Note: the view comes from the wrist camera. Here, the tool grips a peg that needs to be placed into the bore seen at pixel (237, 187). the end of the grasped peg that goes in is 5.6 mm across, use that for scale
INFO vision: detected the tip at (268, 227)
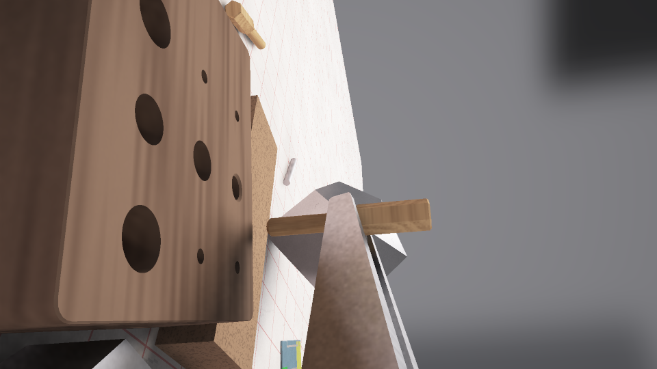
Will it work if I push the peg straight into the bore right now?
No. Swing the peg's tail end 2° away from the camera, pivoting on its tip. Shift the peg 12.4 mm up in the image and 13.4 mm towards the camera. Then push it straight in.
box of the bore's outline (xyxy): [232, 175, 241, 199]
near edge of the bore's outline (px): (232, 187)
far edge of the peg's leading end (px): (270, 227)
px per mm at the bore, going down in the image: 3.6
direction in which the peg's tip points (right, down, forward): [-0.98, 0.10, 0.18]
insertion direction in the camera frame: [-0.98, 0.11, 0.14]
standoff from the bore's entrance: 3.7 mm
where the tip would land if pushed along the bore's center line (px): (256, 228)
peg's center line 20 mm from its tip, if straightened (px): (333, 221)
